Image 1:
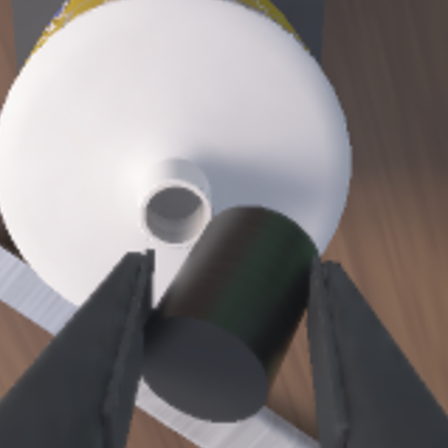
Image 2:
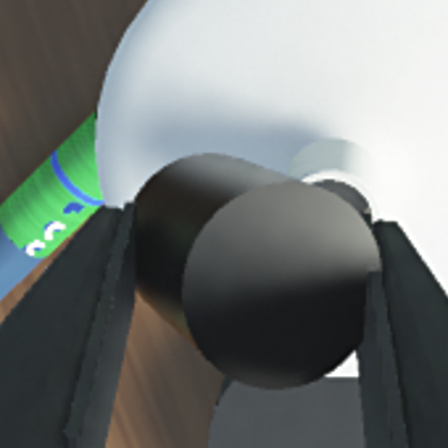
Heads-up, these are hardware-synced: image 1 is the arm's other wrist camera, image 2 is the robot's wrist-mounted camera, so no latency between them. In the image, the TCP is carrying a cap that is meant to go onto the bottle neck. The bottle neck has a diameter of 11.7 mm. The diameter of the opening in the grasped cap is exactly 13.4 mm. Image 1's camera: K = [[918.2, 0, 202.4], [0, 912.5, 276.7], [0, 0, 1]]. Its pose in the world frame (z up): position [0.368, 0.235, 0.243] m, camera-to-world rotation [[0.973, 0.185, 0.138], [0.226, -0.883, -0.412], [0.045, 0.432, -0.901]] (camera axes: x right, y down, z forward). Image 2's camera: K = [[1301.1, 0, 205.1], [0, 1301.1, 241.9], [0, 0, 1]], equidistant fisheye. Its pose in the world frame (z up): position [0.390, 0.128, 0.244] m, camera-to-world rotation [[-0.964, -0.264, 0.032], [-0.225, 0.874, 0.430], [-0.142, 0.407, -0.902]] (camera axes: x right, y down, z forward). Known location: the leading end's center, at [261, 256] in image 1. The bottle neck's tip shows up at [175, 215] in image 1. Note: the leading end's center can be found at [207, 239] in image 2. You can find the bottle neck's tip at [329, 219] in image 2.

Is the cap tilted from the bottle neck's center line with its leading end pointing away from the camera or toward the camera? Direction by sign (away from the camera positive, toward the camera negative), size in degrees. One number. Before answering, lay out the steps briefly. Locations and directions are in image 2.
Leading end at [207, 239]
20 mm back along its center line: [267, 277]
If it were straight, that would be at [175, 330]
The difference has a component of 62.2 px toward the camera
At about 9.95 px/mm, that's 62.2 / 9.95 = 6.3 mm
Its tail end leans asin(6.3 / 20) = 18° that way, so its leading end points away from the camera
Final answer: 18

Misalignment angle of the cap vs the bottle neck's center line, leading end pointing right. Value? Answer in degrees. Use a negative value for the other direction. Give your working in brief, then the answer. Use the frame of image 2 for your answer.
Leading end at [207, 239]
20 mm back along its center line: [267, 277]
If it were straight, that would be at [175, 330]
The difference has a component of 77.1 px right
At about 11.25 px/mm, that's 77.1 / 11.25 = 6.9 mm
Its tail end leans asin(6.9 / 20) = 20° that way, so its leading end points left
Final answer: -20

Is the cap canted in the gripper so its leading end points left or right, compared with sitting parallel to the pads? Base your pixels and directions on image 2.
Left
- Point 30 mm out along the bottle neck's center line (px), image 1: [179, 304]
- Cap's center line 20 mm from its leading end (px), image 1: [212, 347]
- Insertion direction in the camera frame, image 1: [-0.05, -0.43, 0.90]
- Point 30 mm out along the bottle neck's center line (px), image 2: [311, 349]
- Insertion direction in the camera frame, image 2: [0.14, -0.41, 0.90]
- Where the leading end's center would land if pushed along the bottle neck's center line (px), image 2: [221, 197]
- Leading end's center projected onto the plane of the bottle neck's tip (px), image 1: [253, 225]

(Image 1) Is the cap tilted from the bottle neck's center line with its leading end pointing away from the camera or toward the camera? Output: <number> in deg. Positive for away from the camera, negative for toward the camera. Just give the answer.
-11

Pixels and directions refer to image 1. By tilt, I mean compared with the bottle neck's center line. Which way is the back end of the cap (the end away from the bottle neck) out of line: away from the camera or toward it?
Away from the camera
